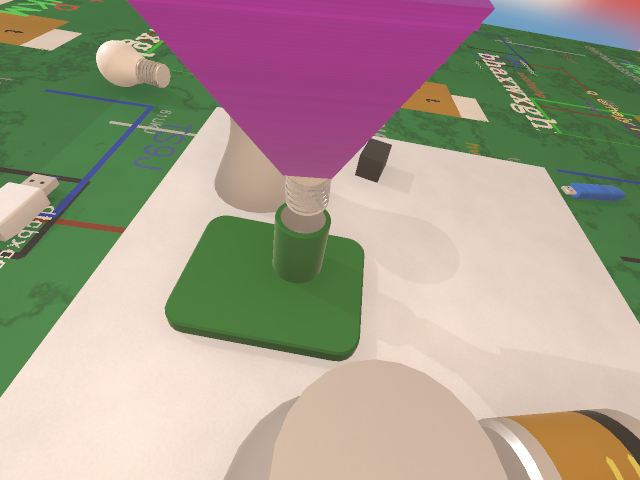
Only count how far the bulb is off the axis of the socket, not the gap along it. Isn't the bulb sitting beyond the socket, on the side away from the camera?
Yes
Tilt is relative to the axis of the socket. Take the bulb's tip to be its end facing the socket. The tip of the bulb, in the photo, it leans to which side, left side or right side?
right
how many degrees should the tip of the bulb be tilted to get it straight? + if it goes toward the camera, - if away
+7.4°
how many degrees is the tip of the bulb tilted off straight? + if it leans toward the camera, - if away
-7.4°
